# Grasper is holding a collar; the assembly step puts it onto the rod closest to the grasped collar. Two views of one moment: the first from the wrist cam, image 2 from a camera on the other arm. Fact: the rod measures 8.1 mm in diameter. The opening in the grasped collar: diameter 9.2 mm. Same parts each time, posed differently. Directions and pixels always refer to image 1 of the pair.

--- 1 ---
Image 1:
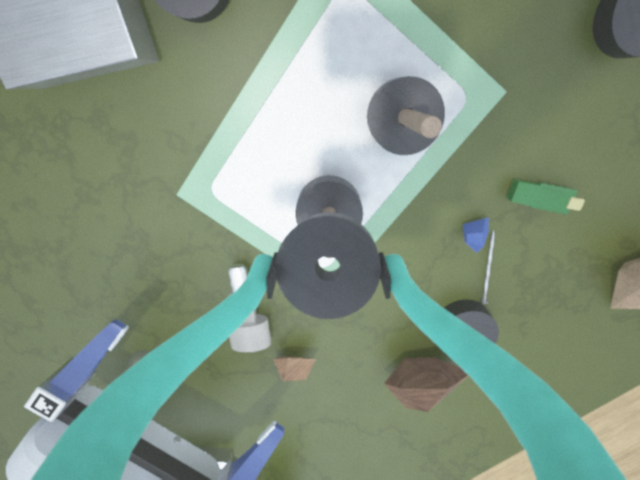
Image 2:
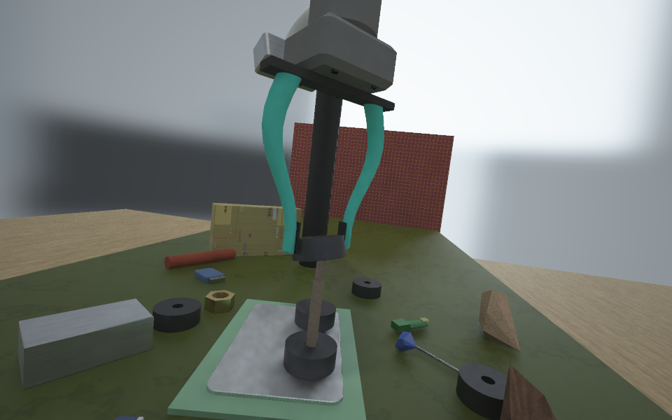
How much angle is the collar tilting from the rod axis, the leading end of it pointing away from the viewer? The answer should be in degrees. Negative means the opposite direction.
13

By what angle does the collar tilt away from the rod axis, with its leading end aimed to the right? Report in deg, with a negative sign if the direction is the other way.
3

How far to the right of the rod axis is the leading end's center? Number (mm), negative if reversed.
0.3

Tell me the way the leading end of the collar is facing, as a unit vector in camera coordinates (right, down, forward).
[0.06, -0.17, 0.98]

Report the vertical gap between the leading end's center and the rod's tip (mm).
15.2 mm

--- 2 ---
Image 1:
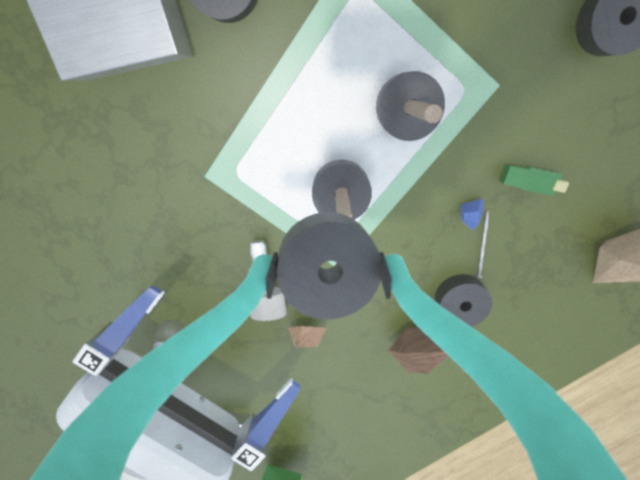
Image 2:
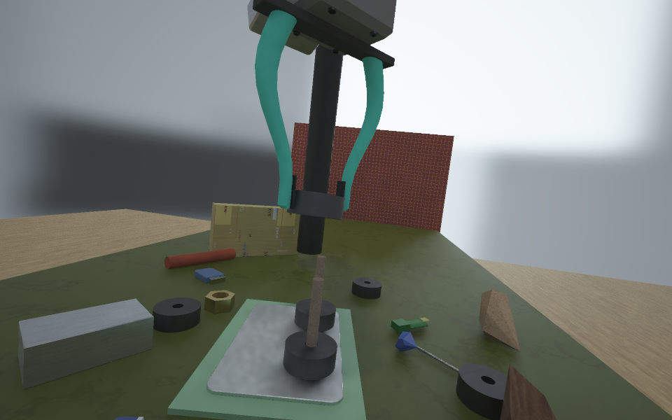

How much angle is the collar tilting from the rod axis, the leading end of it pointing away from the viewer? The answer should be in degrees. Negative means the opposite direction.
4

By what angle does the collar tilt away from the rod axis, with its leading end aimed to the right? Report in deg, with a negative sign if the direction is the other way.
-6

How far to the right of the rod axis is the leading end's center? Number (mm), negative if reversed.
-9.1

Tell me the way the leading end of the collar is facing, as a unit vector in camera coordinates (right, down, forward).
[-0.10, -0.32, 0.94]

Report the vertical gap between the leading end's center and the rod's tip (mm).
45.9 mm
